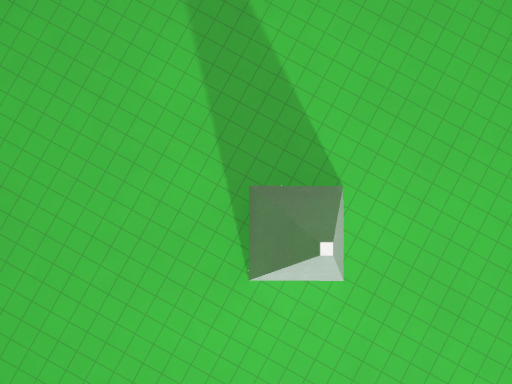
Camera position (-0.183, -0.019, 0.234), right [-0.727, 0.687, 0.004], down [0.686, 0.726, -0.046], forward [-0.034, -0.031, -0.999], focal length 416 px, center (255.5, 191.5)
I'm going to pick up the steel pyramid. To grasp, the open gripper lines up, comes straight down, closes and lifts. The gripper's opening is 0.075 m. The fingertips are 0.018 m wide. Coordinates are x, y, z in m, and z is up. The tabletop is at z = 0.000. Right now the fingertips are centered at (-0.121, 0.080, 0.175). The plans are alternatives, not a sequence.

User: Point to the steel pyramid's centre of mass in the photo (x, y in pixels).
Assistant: (301, 235)

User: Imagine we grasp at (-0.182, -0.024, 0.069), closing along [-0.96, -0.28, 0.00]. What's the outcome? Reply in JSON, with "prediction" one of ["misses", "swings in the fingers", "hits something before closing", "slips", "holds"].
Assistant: {"prediction": "misses"}

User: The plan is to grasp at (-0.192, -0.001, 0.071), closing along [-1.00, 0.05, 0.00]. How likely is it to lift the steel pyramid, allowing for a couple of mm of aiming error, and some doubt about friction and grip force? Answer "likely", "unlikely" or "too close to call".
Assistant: too close to call
